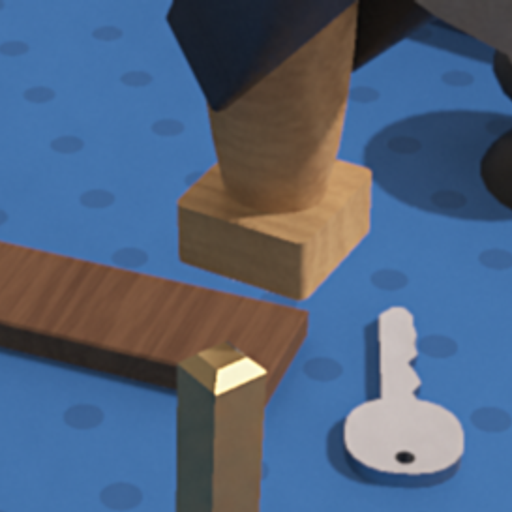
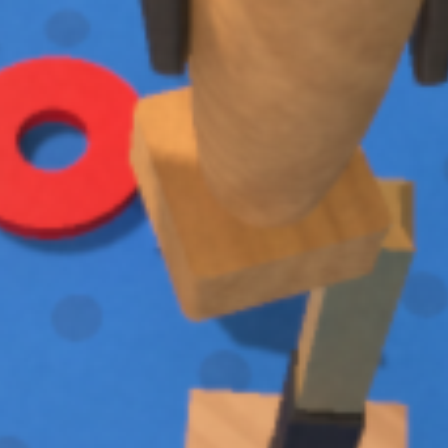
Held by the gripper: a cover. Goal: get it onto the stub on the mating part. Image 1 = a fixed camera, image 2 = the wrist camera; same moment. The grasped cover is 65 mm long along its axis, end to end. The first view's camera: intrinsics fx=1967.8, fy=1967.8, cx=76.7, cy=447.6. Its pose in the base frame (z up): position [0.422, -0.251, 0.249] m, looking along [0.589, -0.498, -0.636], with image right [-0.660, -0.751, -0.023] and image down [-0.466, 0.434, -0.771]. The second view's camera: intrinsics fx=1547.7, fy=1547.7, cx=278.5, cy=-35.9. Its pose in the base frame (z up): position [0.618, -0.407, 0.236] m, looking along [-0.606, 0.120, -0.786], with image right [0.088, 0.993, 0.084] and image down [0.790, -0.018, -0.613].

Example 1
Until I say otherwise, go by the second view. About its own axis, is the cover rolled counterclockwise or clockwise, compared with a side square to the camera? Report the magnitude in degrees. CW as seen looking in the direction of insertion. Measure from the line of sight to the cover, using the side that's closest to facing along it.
counterclockwise, 31 degrees
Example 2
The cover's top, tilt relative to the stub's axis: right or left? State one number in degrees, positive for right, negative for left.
2
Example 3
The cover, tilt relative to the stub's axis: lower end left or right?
left
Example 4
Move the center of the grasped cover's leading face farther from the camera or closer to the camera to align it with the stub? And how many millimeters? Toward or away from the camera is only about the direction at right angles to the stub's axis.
farther, 7.7 mm
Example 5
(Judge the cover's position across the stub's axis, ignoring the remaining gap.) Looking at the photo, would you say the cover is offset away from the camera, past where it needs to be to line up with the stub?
No
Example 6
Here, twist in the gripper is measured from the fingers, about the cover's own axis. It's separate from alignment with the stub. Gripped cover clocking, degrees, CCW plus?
+22°
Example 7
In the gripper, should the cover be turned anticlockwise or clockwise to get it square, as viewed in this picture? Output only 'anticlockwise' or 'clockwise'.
clockwise
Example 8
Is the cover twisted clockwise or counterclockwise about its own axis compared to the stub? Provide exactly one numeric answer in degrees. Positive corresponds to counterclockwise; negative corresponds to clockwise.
22
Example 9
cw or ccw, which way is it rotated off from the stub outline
ccw
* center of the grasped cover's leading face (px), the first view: [274, 245]
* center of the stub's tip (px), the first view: [221, 356]
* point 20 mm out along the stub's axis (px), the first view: [226, 209]
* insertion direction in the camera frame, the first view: [0.02, 0.77, 0.64]
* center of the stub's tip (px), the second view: [378, 203]
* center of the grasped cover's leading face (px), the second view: [250, 211]
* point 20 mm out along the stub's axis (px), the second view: [410, 83]
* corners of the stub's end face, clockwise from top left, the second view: [356, 182], [399, 185], [400, 224], [356, 221]
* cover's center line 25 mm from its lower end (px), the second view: [289, 45]
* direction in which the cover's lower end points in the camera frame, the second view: [-0.13, 0.61, 0.78]
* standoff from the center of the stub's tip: 7.4 mm
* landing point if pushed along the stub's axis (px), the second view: [244, 251]
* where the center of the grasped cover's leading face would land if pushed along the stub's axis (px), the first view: [271, 297]
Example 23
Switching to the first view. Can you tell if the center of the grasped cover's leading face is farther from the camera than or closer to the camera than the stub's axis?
farther
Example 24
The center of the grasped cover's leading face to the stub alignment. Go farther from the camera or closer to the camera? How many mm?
closer, 12.1 mm
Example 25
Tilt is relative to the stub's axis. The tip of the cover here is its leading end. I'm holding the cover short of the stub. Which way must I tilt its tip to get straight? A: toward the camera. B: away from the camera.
A
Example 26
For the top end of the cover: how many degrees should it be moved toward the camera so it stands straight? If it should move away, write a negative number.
-2°
